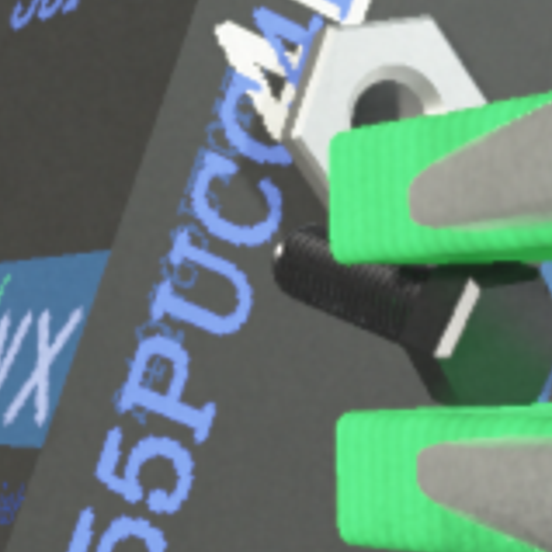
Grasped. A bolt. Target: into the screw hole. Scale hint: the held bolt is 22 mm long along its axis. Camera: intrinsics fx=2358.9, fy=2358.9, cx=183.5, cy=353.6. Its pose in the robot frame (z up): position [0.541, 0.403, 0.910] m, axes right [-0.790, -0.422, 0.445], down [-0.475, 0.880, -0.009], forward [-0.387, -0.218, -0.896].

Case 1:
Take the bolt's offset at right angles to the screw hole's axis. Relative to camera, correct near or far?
Far
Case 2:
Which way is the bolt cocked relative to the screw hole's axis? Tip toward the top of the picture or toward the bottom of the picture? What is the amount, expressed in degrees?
up, 15°
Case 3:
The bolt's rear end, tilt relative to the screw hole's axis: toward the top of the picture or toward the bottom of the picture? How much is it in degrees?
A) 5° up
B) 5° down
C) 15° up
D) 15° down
D
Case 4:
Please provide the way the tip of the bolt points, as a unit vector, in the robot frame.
[0.15, -0.20, -0.97]
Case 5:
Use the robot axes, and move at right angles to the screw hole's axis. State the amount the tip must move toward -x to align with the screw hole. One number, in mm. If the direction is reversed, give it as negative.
5.0
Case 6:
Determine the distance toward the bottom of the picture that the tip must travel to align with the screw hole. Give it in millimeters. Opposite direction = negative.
-8.0
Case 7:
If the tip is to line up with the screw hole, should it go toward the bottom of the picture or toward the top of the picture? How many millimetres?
up, 8.0 mm
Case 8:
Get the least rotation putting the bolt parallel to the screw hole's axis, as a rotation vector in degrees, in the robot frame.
[12, 9, 0]
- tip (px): [305, 261]
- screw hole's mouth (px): [397, 122]
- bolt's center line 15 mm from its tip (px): [439, 316]
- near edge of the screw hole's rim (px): [359, 127]
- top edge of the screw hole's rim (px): [391, 78]
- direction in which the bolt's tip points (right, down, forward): [-0.47, -0.24, 0.85]
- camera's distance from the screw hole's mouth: 15.9 cm
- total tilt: 15°
